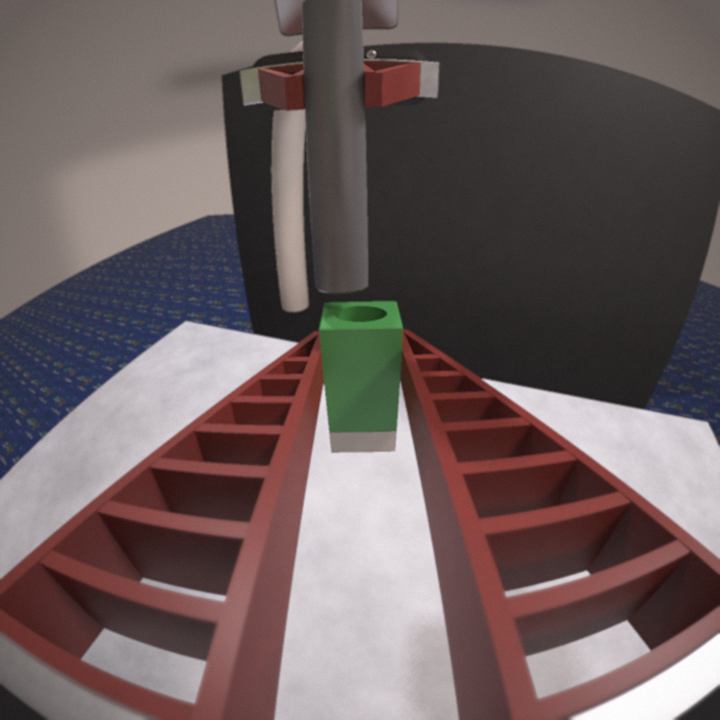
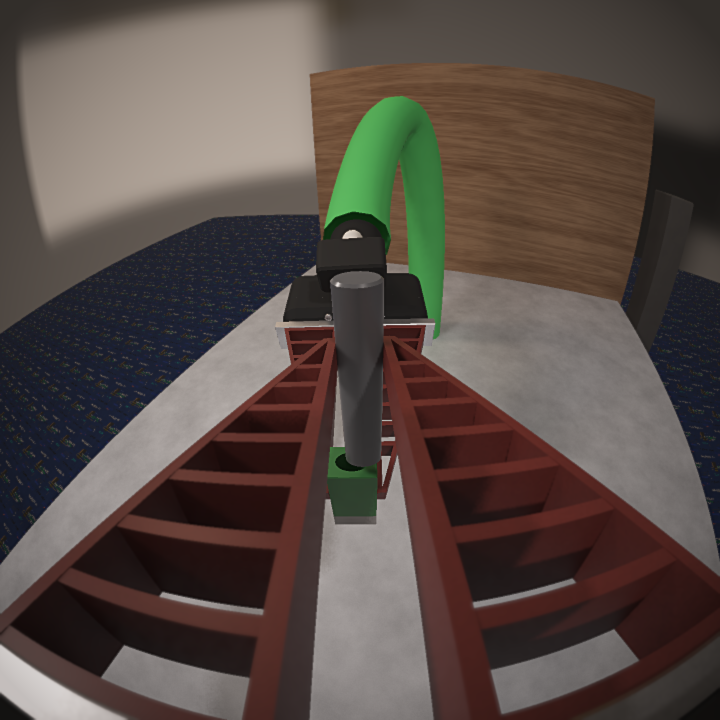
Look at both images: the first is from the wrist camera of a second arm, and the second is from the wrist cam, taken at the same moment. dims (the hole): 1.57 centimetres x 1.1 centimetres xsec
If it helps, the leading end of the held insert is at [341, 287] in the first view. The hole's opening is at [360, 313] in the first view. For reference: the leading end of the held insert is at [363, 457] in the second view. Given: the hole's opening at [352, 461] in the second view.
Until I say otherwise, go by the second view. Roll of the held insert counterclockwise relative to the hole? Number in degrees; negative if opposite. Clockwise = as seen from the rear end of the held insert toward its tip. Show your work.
Across its tip, its midline runs from [347, 458] to [378, 457]
Matched to the hole, that would run from [348, 458] to [378, 457]
So it's rolled about 1° counterclockwise
So: 1

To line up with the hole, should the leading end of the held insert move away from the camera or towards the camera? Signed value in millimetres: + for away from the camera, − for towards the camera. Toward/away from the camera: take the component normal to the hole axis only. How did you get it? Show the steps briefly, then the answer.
The second view: tip at [363, 457], hole at [352, 461]
The first view: tip at [341, 287], hole at [360, 313]
Let g be the gap along the axis, d the offset away from the second view's camera, and s the offset to the right in the second view
s ≈ 5.2 mm
In the second view it looks 1.3 mm out along the axis: 0.58 g + 0.81 d - 0.02 s = 1.3
In the first view it looks 7.7 mm out along the axis: 0.9 g - 0.43 d - 0.02 s = 7.7
Solving: g = 7.1 mm, d = -3.3 mm
So: 3.3
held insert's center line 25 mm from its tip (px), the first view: [338, 202]
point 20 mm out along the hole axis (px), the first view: [359, 247]
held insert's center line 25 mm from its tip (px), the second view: [362, 419]
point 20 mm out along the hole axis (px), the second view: [350, 434]
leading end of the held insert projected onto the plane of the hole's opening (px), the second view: [363, 466]
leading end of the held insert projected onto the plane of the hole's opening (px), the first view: [342, 309]
